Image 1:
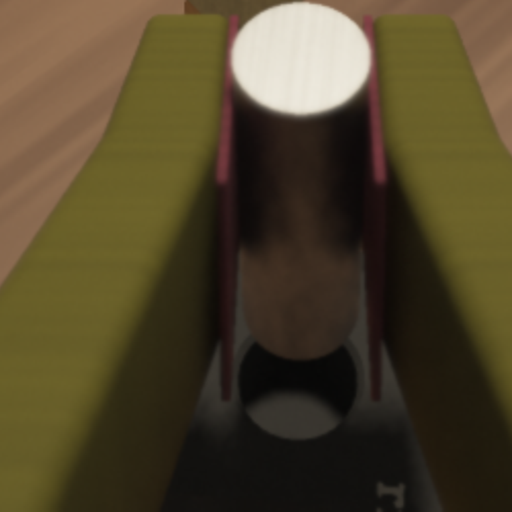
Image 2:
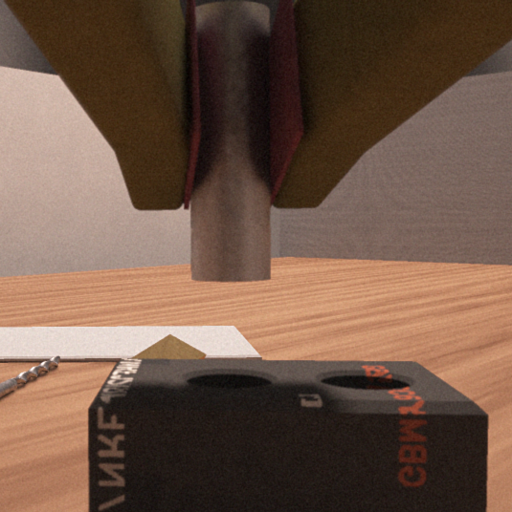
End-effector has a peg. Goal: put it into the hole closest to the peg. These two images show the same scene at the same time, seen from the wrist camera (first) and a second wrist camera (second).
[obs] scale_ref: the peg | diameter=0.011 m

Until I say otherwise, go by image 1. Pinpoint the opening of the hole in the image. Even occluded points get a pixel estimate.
(297, 376)

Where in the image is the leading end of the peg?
(301, 304)

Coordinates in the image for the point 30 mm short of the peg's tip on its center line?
(301, 107)

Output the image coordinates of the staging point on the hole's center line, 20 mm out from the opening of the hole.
(299, 266)

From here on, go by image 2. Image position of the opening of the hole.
(229, 377)

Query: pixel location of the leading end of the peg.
(230, 278)

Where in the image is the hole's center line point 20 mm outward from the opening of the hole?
(229, 234)

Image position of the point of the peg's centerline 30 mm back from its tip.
(229, 60)

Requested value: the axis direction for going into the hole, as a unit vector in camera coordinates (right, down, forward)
[0.00, 1.00, 0.05]

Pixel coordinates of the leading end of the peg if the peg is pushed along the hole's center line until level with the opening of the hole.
(230, 378)

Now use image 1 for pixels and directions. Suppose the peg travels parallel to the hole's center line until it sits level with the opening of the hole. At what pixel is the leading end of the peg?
(299, 379)

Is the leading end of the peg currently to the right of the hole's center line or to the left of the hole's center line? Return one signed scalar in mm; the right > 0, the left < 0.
0.2

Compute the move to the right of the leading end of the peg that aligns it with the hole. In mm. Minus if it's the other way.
-0.2
